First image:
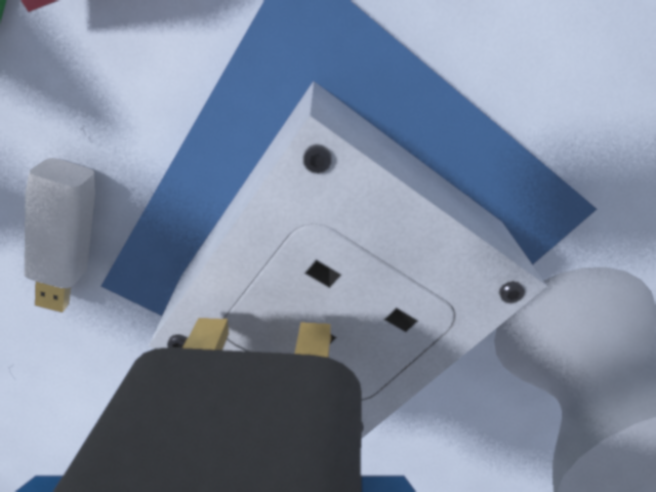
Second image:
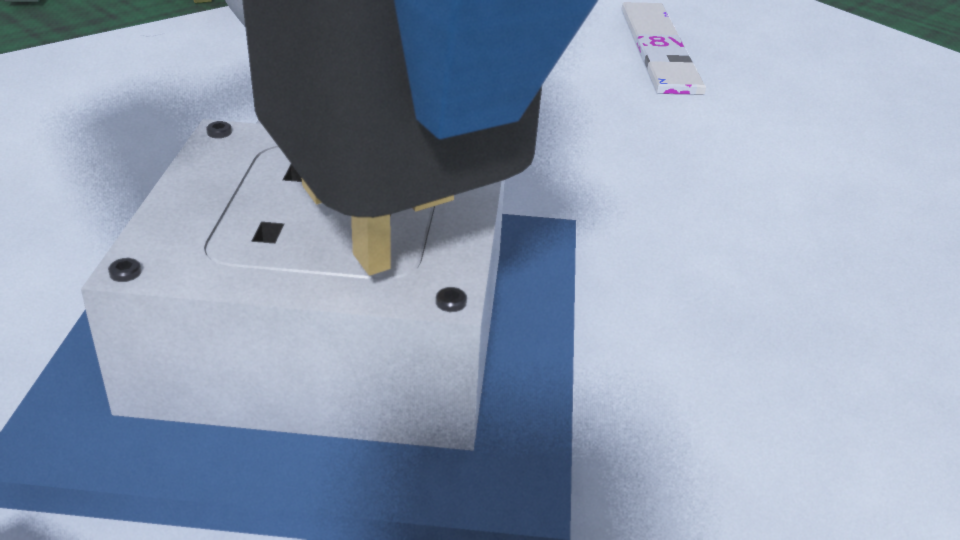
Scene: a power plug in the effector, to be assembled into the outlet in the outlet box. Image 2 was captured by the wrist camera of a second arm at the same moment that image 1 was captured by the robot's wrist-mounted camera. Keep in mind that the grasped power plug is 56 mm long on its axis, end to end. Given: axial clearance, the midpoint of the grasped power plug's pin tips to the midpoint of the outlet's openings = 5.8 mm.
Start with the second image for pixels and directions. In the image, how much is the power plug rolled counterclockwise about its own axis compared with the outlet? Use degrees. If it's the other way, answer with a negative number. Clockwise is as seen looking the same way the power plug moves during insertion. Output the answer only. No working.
36

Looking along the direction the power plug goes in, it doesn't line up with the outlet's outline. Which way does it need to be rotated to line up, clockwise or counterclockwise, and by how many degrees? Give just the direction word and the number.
clockwise 36

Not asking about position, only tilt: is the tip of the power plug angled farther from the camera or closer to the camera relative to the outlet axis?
farther

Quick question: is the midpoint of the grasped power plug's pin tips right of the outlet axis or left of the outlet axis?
right

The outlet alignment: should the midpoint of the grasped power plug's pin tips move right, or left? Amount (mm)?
11.2 mm left

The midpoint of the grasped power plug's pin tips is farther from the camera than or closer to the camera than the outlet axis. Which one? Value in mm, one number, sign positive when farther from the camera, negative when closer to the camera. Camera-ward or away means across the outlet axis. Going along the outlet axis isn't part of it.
-12.3

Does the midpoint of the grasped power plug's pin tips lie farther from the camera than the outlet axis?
no
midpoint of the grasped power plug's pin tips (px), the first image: [267, 359]
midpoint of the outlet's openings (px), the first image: [337, 324]
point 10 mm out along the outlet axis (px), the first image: [338, 356]
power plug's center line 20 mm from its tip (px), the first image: [247, 435]
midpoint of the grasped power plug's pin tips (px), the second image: [392, 213]
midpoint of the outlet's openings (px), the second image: [331, 205]
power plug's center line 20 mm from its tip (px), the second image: [392, 117]
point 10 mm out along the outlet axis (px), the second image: [329, 159]
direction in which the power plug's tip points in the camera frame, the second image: [-0.05, 0.76, 0.65]
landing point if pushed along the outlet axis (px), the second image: [393, 239]
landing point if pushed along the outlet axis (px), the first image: [270, 341]
